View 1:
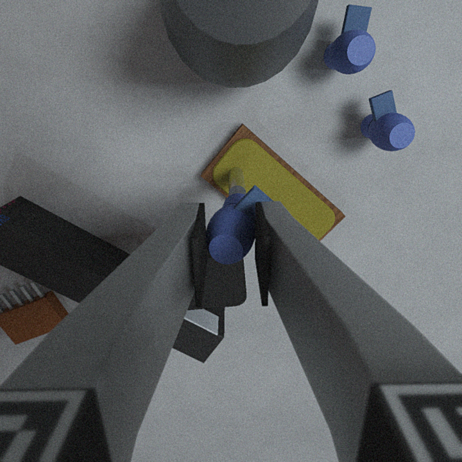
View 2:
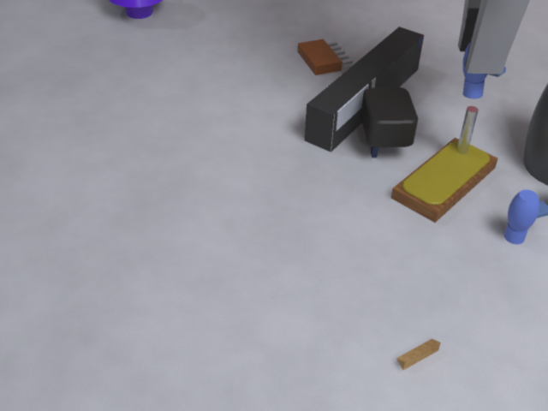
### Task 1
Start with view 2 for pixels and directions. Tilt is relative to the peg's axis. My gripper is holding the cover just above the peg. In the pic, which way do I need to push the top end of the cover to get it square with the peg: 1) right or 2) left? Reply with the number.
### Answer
1
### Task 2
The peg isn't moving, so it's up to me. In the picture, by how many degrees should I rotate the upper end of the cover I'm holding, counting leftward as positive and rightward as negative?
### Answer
-6°
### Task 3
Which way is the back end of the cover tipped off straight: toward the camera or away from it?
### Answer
The back end is tipped away from the camera.
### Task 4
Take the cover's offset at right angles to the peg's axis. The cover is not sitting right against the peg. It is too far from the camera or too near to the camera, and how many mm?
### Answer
Too near to the camera, by 1.0 mm.
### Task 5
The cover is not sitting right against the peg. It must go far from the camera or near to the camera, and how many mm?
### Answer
Far from the camera, by 1.0 mm.
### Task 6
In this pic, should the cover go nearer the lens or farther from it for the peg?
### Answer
Farther
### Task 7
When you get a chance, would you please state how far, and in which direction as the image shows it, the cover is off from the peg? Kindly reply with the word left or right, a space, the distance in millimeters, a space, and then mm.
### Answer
left 2.2 mm
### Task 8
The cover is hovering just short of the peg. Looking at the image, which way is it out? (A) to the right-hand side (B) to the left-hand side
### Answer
B
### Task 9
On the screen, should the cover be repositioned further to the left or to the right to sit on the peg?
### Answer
It should be repositioned further to the right.
